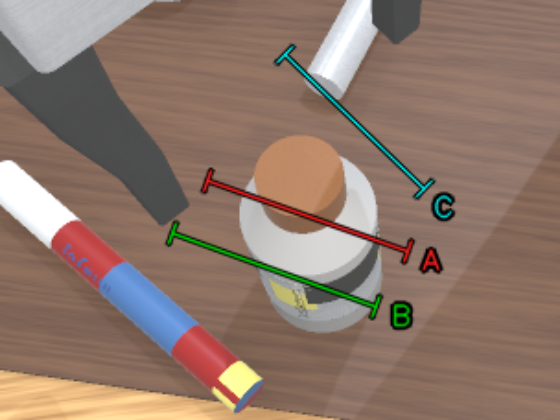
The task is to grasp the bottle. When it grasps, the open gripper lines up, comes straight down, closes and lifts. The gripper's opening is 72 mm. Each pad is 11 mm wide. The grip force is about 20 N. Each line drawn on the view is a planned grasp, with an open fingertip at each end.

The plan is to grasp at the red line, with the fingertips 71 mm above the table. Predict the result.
It's held firmly, and lifts cleanly.
